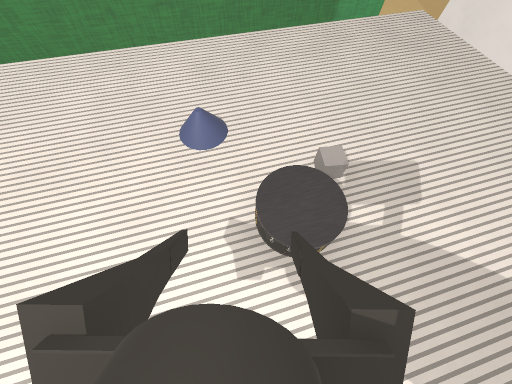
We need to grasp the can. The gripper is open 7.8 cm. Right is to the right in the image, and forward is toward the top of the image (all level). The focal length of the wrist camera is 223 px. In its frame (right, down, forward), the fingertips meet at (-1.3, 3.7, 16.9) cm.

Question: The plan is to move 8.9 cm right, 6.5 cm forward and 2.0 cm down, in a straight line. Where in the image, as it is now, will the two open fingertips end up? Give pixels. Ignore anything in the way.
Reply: (293, 181) and (372, 183)

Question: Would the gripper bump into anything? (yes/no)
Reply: yes
